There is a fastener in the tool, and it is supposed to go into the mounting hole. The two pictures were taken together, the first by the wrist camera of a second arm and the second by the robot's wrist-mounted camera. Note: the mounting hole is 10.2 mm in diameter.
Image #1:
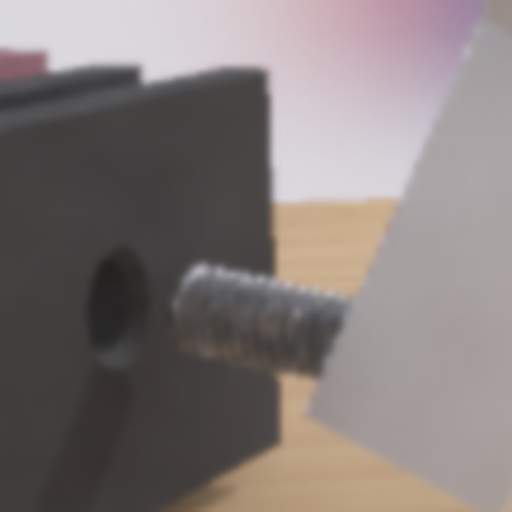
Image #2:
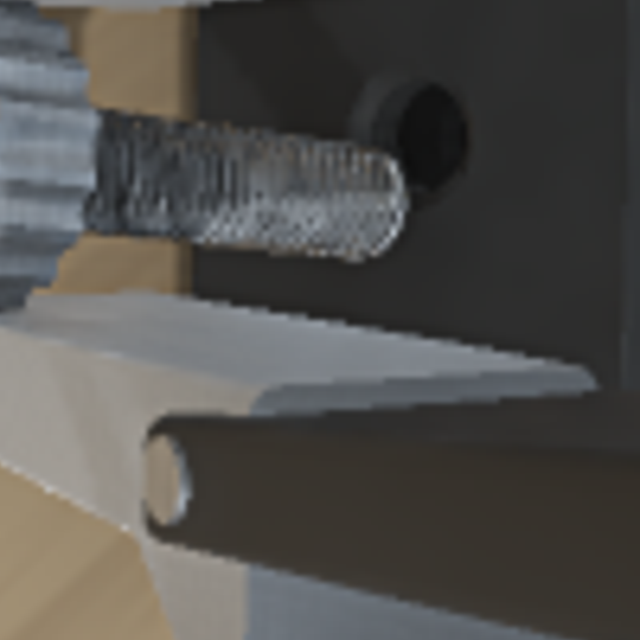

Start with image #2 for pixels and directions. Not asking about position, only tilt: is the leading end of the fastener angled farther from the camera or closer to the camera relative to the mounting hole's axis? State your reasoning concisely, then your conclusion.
If it were straight, the fastener would be seen about 33° from end-on
It's seen about 41° from end-on
Its back end leans 41 - 33 = 8° farther from the camera, so its leading end points closer to the camera
Answer: Closer
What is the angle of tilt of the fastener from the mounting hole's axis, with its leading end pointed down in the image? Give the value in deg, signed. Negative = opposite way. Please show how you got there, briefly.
Leading end at [365, 203]
30 mm back along its center line: [113, 172]
If it were straight, that would be at [150, 203]
The difference has a component of 29.7 px up in the image
At about 13.05 px/mm, that's 29.7 / 13.05 = 2.3 mm
Its back end leans asin(2.3 / 30) = 4° that way, so its leading end points down in the image
Answer: 4
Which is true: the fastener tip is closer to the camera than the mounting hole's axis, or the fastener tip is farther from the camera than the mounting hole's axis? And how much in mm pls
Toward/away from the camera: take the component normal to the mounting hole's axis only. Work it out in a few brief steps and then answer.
Image #2: leading end at [365, 203], mounting hole at [409, 136]
Image #1: leading end at [193, 308], mounting hole at [119, 307]
Let g be the gap along the axis, d the offset away from image #2's camera, and s the offset downward in image #2
s ≈ 5.9 mm
In image #2 it looks 3.6 mm out along the axis: 0.53 g + 0.85 d - 0.03 s = 3.6
In image #1 it looks 7.6 mm out along the axis: 0.88 g + 0.1 d + 0.46 s = 7.6
Solving: g = 5.4 mm, d = 1.1 mm
Answer: 1.1 mm farther
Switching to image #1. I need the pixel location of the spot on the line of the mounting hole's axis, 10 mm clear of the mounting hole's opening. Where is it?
[206, 311]
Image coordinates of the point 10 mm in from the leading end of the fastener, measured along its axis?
[275, 326]
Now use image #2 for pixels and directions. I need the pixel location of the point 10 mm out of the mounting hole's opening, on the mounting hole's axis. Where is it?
[347, 133]
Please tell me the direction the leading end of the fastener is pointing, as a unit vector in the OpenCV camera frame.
[0.78, 0.10, 0.61]
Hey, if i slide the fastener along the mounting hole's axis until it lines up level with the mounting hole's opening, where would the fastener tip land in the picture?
[398, 203]
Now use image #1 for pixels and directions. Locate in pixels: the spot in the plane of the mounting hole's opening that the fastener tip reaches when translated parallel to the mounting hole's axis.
[146, 306]
